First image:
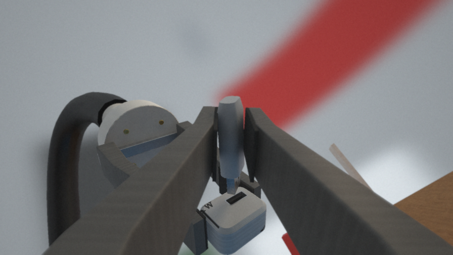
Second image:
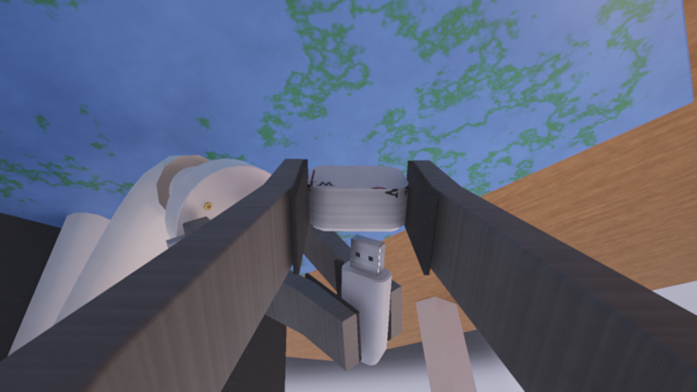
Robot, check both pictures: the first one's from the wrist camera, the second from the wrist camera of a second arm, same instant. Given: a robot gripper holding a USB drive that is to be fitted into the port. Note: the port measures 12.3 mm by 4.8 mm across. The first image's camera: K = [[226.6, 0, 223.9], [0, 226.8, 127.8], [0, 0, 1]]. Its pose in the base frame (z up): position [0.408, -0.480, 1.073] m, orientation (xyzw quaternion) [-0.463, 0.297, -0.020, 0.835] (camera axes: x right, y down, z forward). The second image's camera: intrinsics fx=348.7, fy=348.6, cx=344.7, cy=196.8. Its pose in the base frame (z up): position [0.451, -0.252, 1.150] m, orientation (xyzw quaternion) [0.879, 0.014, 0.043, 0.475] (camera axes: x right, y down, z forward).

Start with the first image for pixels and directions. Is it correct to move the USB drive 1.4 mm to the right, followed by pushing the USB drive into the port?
Not yet. Twist the USB drive 33.5° clockwise, as seen from its back end. Then make that move, and guide it straight in.
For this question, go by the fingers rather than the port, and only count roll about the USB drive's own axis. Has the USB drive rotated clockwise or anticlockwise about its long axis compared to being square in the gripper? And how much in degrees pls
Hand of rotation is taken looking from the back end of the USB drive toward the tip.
clockwise, 18.7°
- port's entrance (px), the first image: [236, 197]
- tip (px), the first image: [233, 187]
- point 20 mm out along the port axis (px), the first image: [236, 168]
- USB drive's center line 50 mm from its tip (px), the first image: [230, 102]
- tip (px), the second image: [367, 240]
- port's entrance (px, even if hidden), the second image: [370, 221]
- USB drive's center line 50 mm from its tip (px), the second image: [362, 351]
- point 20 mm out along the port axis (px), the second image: [368, 269]
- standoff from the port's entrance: 6.8 mm
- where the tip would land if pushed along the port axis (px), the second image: [368, 223]
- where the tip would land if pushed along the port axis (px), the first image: [234, 197]
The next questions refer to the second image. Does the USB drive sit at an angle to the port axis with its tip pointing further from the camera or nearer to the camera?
further
